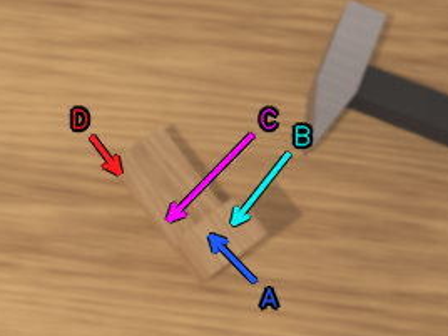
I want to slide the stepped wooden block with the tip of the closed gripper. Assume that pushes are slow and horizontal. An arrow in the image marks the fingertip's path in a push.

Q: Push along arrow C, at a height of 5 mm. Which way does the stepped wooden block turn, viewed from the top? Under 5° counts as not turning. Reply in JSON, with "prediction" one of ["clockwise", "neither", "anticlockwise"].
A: {"prediction": "anticlockwise"}
